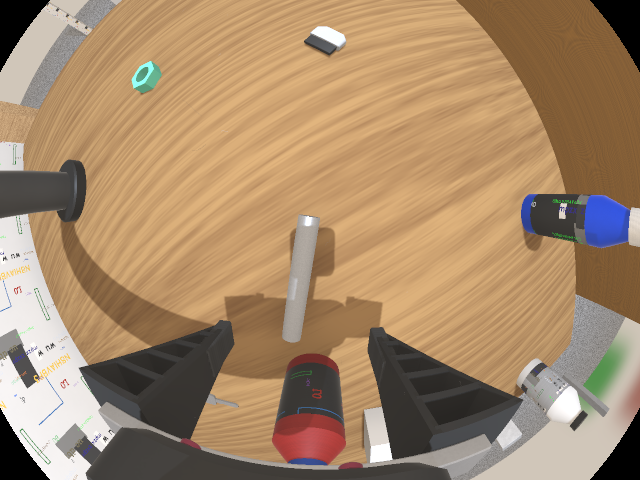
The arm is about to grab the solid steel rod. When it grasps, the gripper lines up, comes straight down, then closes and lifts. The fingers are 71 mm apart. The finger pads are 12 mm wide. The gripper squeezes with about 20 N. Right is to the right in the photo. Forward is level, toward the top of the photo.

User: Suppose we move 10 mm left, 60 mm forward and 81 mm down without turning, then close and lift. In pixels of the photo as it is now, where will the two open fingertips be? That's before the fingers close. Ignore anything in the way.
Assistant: [252, 213] and [340, 214]

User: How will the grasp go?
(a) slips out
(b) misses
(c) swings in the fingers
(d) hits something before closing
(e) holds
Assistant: e

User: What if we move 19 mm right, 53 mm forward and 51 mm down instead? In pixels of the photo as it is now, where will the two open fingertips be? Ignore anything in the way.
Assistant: [280, 223] and [385, 226]
